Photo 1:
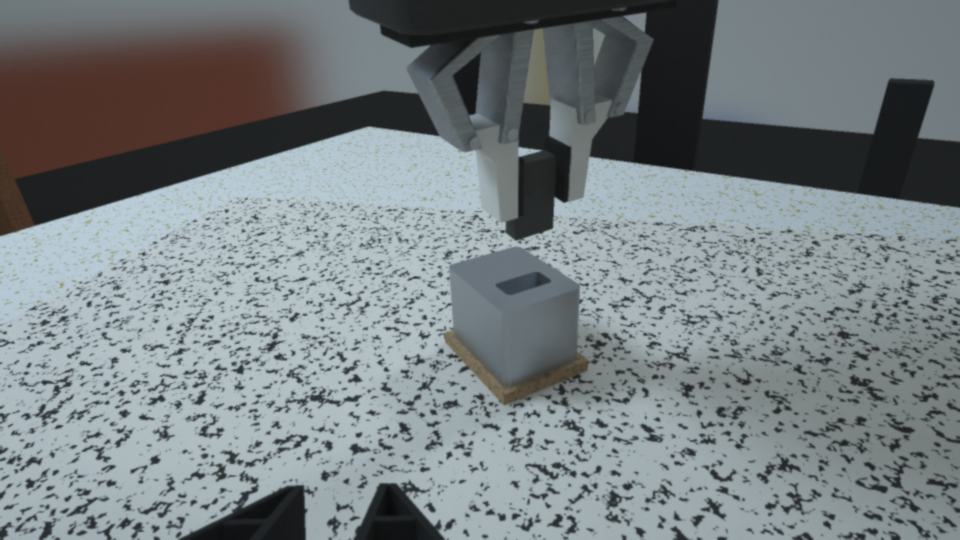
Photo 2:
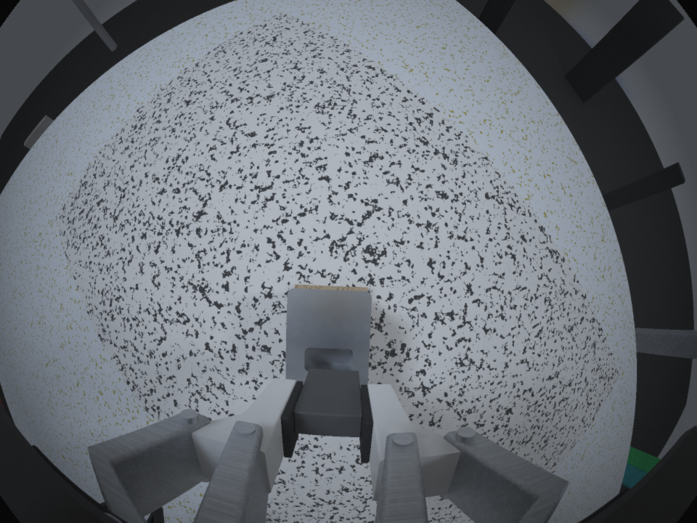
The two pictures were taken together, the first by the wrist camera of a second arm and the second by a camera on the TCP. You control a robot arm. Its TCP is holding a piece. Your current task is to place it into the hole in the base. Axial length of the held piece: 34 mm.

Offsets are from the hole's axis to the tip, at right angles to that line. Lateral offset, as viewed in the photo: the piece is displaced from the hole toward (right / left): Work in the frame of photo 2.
Right

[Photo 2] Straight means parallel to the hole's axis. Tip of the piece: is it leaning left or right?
Right.

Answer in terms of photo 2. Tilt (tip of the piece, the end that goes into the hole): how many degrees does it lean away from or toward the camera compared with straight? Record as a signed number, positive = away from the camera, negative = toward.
-6°

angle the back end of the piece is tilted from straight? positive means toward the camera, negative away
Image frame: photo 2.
-6°

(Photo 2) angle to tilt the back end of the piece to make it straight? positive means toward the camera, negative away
+6°
